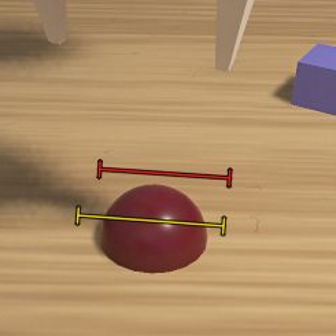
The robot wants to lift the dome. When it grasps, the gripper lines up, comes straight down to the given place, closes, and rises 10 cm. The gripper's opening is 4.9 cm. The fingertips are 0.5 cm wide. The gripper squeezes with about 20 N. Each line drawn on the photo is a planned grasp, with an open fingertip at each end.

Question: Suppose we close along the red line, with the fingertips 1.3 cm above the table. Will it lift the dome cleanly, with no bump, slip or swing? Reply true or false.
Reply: false
